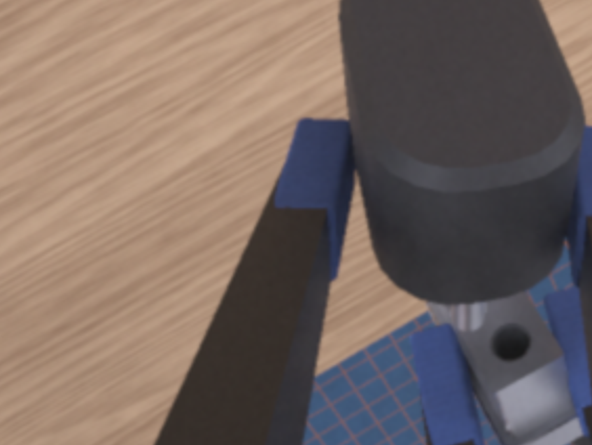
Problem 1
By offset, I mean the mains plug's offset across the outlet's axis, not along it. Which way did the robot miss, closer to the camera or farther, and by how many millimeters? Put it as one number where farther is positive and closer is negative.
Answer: -1 mm
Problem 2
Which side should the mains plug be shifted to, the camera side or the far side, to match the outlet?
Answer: The far side, 1 mm.
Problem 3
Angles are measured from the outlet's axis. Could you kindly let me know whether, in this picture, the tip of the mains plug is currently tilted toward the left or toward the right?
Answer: The tip is tilted toward the left.
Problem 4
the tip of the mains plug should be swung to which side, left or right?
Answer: right
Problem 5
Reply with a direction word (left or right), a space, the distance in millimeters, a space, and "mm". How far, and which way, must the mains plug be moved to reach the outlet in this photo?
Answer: right 2 mm
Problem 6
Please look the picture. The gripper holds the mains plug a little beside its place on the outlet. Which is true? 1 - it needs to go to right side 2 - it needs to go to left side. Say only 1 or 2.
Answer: 1
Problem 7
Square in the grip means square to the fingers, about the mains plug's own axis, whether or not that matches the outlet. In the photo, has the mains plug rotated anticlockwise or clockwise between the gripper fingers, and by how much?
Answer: It has rotated 14° anticlockwise between the fingers.
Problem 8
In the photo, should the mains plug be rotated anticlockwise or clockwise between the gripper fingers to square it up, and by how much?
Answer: It should be rotated 14° clockwise between the fingers.
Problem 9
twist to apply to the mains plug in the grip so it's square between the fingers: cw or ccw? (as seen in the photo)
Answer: cw
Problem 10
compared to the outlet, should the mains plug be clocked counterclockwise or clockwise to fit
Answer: counterclockwise
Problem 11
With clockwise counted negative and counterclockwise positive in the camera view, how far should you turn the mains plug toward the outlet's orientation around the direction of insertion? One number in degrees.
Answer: +13°
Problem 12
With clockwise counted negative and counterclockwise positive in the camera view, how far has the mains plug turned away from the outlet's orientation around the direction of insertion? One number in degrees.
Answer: -13°
